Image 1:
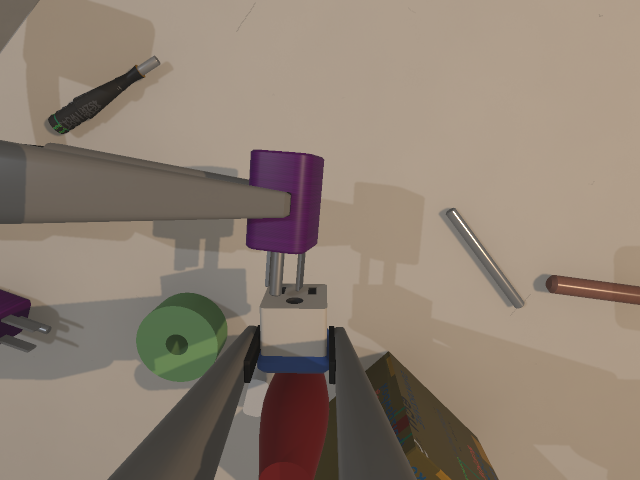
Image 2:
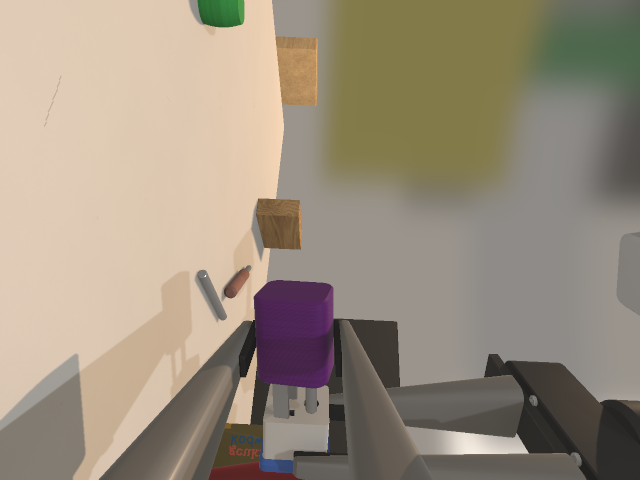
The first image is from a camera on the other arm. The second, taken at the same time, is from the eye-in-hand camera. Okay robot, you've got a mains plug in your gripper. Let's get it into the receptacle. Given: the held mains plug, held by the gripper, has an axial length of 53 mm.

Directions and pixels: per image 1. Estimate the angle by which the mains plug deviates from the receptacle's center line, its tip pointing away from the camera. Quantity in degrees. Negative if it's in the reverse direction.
-3

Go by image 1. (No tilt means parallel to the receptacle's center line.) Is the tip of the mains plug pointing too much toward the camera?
Yes

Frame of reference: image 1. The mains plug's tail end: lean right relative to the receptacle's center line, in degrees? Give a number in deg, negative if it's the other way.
5

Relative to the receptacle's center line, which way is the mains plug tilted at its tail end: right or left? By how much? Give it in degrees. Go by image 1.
Right, 5 degrees

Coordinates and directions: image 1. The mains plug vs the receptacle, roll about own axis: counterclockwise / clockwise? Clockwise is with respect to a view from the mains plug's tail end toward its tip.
Clockwise
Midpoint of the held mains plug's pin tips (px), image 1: (280, 290)
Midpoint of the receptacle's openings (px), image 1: (295, 295)
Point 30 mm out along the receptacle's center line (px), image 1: (295, 220)
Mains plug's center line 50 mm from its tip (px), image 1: (289, 161)
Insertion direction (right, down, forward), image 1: [-0.01, 0.97, 0.22]
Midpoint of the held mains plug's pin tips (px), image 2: (297, 409)
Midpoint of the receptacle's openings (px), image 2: (297, 402)
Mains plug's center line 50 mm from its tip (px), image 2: (294, 297)
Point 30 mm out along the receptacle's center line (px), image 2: (300, 342)
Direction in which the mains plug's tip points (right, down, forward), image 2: [0.01, 0.97, 0.23]
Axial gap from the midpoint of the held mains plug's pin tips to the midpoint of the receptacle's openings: 2 mm
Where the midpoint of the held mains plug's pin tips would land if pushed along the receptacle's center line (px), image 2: (297, 412)
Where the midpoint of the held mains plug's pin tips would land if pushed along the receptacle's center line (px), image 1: (280, 295)
